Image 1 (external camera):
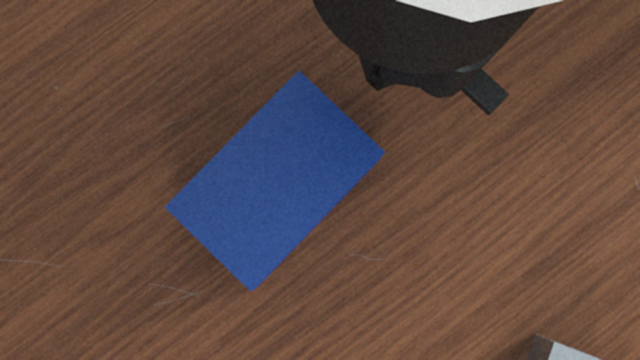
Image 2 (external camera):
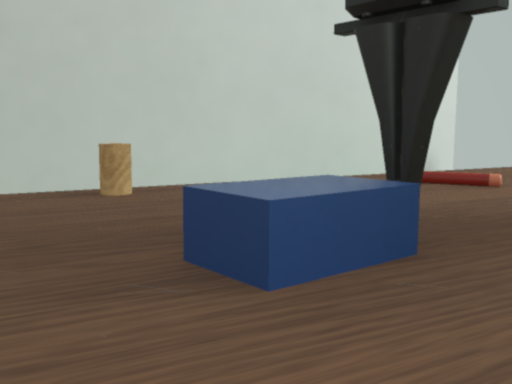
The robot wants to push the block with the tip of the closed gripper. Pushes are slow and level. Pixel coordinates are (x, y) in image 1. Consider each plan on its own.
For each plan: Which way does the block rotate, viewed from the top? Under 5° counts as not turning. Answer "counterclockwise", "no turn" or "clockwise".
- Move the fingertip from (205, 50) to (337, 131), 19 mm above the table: clockwise
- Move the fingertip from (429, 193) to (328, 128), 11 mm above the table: counterclockwise
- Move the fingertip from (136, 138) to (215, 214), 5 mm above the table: counterclockwise
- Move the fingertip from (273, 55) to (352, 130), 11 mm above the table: clockwise
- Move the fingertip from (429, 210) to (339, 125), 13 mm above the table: counterclockwise
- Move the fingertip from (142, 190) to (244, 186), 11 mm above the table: counterclockwise
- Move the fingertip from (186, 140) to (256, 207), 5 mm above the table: counterclockwise
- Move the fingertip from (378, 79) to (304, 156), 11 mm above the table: no turn
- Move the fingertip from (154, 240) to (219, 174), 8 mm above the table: clockwise
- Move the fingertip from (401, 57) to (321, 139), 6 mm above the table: no turn
